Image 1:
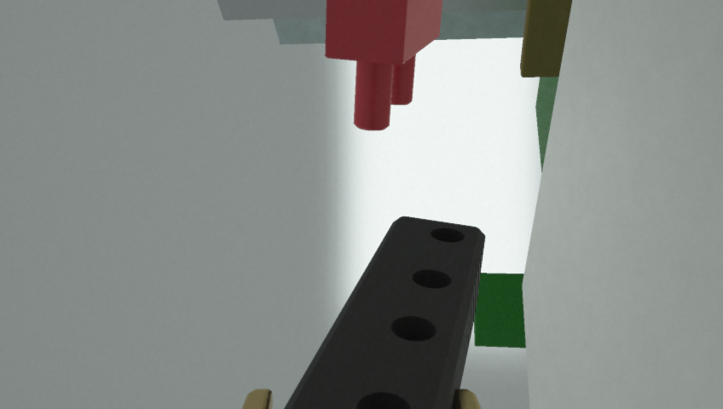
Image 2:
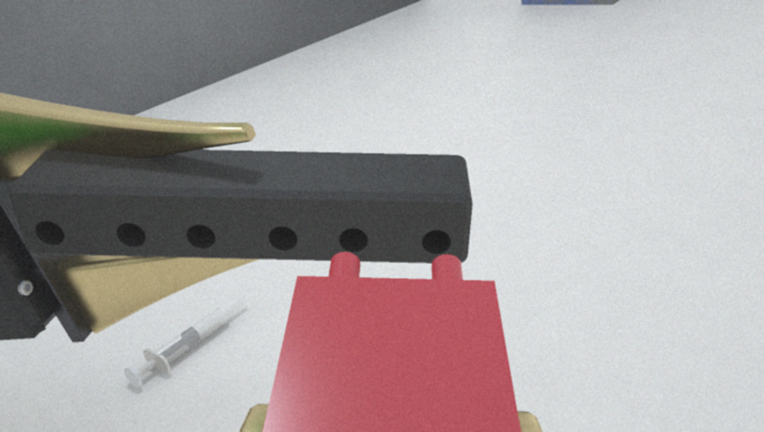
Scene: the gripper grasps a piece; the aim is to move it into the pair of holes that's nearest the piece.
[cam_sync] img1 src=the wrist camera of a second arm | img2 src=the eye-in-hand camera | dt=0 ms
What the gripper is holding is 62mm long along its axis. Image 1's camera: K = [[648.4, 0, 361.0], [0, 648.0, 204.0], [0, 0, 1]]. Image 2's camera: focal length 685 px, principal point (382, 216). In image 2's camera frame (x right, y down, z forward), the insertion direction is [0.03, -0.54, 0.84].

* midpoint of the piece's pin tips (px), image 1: (385, 113)
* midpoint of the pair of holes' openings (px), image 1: (440, 255)
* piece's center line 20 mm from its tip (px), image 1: (391, 17)
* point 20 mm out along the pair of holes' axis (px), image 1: (449, 172)
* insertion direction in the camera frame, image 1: [-0.05, 0.93, 0.37]
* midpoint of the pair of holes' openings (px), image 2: (394, 241)
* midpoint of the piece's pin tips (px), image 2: (395, 264)
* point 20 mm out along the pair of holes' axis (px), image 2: (393, 285)
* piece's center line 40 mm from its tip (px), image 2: (393, 393)
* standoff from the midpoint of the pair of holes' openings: 31.1 mm
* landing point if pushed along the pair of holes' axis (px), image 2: (397, 195)
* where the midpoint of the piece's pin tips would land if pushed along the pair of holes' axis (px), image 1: (376, 244)

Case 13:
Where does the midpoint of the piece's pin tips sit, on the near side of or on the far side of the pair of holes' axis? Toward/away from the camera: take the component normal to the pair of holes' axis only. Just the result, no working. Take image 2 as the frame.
near side

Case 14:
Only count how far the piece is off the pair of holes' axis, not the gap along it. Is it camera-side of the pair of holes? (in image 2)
Yes.
